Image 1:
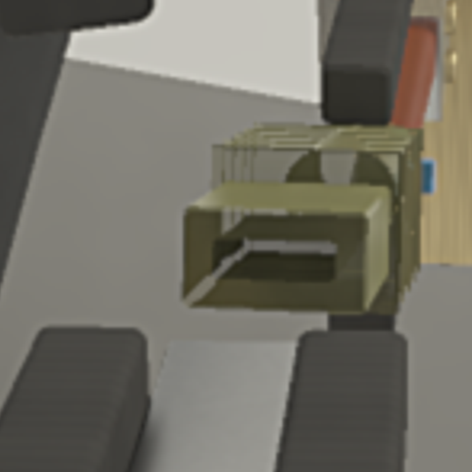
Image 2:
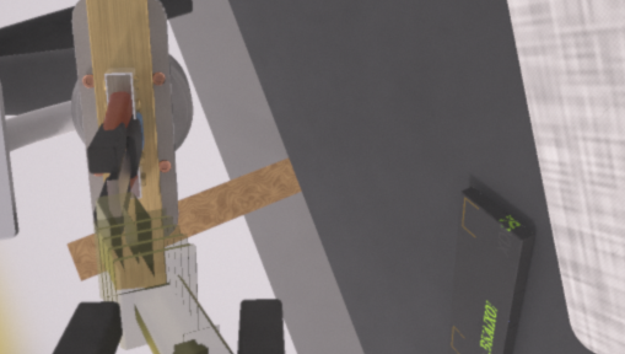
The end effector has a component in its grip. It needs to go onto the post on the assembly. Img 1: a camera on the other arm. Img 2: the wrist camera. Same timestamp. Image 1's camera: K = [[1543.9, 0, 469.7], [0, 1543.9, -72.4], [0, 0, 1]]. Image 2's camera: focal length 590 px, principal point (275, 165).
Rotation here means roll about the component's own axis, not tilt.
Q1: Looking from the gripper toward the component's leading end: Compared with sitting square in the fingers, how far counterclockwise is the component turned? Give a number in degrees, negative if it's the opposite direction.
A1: -2
